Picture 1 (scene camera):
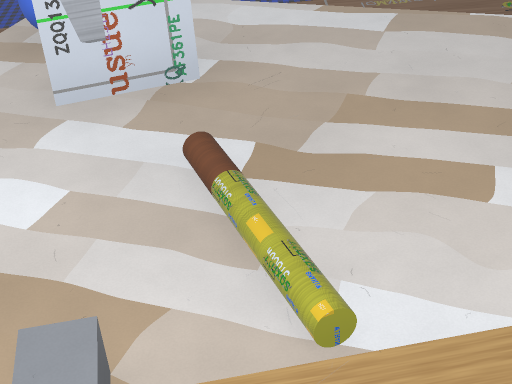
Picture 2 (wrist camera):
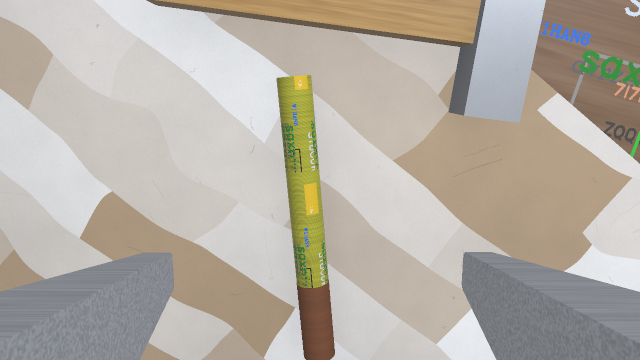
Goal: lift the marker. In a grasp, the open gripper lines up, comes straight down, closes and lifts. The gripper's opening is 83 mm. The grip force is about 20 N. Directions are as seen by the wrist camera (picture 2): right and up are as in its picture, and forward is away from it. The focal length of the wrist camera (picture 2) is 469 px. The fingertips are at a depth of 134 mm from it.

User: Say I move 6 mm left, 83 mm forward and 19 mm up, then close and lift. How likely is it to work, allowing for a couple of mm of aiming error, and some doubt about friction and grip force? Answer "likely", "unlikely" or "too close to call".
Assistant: unlikely

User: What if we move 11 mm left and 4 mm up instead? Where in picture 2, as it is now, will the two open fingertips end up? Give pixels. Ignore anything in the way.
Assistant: [133, 254] and [422, 254]

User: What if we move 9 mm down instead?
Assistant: [173, 301] and [462, 300]
